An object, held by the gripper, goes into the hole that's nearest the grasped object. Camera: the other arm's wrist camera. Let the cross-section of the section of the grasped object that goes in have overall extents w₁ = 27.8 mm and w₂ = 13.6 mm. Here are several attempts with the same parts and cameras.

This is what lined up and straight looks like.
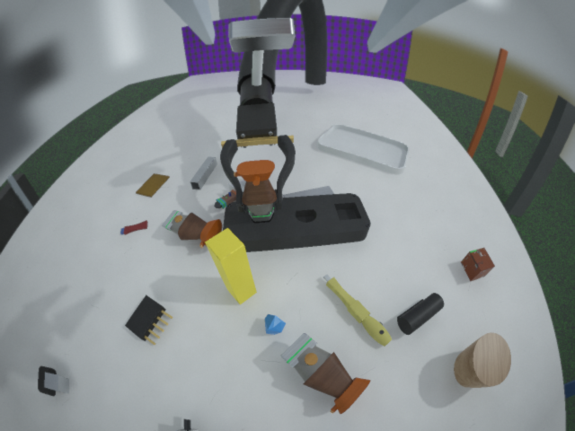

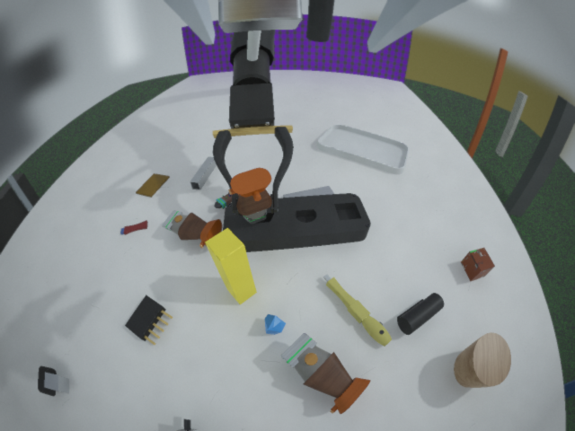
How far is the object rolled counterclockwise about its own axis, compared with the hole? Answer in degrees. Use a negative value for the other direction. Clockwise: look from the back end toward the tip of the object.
17.9
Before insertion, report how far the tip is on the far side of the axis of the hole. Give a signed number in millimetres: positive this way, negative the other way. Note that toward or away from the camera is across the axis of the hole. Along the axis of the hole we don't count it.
-1
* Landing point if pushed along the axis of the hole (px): (257, 219)
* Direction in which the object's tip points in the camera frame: [-0.04, 0.47, 0.88]

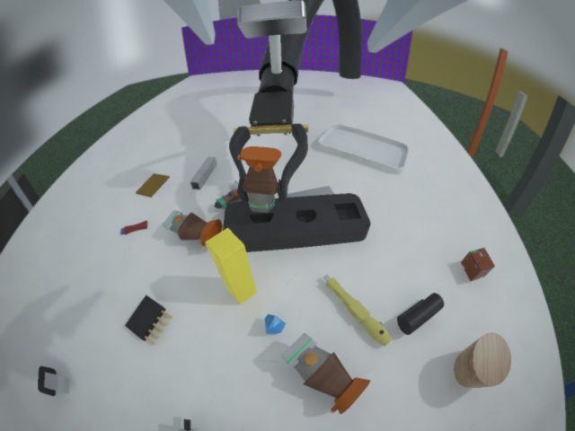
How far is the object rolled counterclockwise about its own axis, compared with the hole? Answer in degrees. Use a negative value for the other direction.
-10.0
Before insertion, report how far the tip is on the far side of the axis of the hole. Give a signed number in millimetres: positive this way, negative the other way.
-3
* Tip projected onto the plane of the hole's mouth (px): (262, 219)
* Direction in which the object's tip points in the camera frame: [-0.08, 0.70, 0.71]

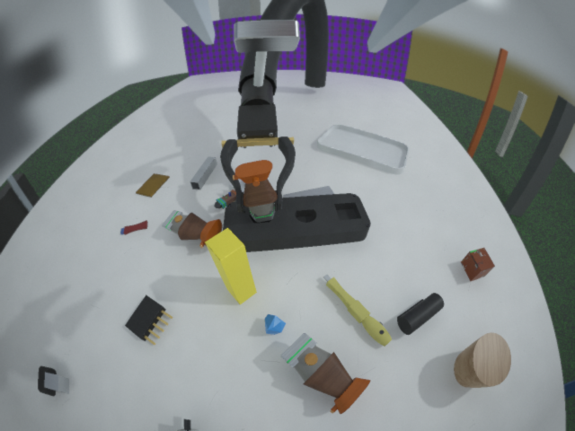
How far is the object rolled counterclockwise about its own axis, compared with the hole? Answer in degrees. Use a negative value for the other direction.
5.0
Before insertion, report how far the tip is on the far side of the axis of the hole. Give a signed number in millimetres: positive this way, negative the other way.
0
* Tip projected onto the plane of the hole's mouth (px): (264, 217)
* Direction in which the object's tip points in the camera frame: [0.08, 0.68, 0.73]

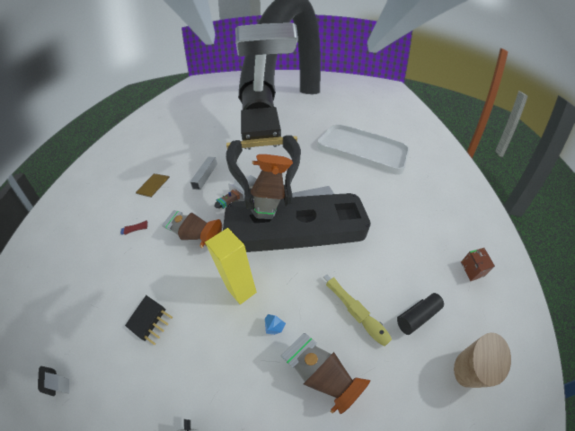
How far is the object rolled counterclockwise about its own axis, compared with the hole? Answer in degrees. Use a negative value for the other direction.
2.6
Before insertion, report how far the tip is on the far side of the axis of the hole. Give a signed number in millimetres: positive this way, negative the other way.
-1
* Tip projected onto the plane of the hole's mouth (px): (264, 218)
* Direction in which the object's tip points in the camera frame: [-0.20, 0.81, 0.54]

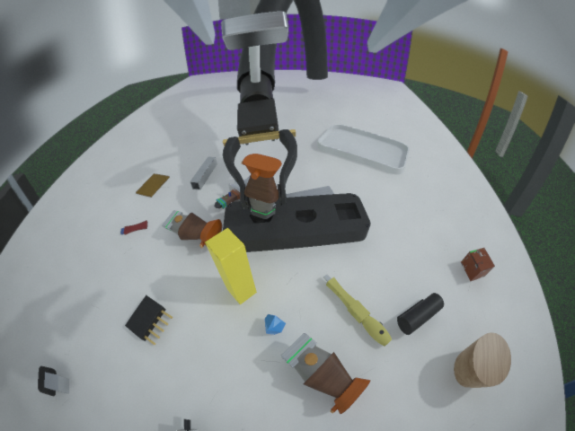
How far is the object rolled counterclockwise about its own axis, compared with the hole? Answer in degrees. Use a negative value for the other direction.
-25.9
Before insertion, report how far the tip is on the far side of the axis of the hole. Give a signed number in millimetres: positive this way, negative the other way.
0
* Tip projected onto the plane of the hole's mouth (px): (261, 218)
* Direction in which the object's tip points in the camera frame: [-0.09, 0.69, 0.72]

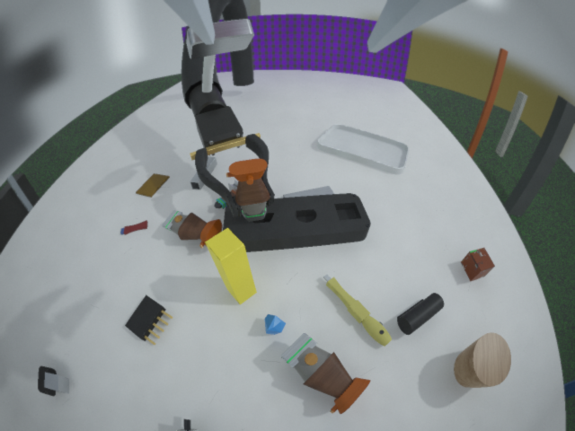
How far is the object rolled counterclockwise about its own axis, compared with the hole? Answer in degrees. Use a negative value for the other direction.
6.0
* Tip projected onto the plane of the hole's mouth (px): (255, 218)
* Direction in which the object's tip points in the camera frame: [0.01, 0.69, 0.72]

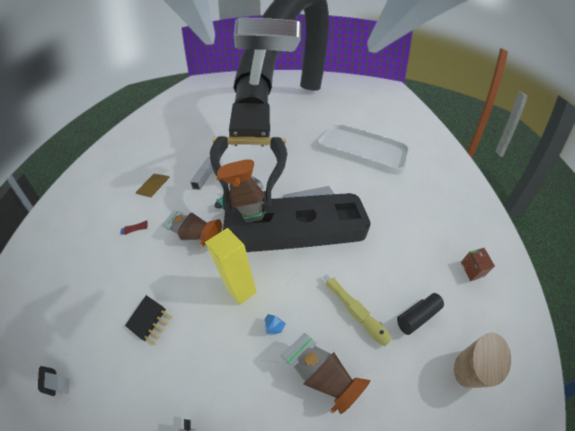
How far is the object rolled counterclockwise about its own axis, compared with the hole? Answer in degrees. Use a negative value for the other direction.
0.0
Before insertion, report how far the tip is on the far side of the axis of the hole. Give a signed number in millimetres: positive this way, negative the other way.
-1
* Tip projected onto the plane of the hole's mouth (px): (254, 219)
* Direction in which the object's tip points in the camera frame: [0.17, 0.67, 0.72]
